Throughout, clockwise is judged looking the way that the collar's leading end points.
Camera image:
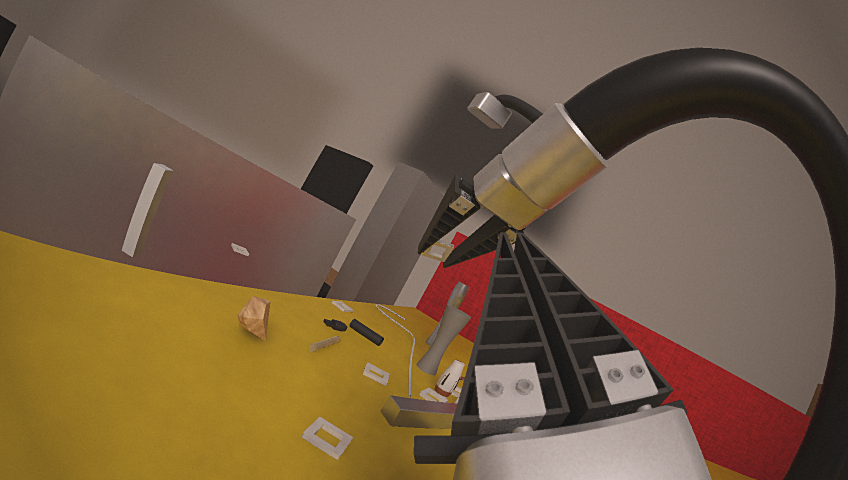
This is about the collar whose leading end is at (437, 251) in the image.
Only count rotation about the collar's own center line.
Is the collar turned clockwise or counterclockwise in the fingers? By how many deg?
Clockwise, 15.2 deg
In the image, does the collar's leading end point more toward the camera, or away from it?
Toward
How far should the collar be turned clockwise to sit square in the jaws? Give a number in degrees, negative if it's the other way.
-15.2
